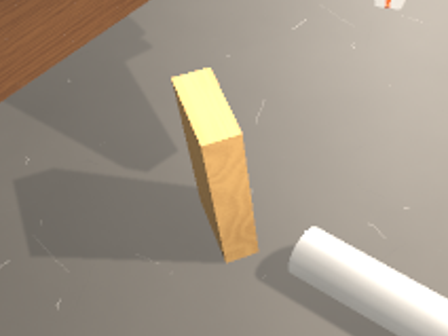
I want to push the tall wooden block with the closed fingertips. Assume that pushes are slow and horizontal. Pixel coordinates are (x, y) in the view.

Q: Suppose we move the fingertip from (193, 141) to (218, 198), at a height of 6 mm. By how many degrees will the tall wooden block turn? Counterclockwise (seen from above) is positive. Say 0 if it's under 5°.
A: 0
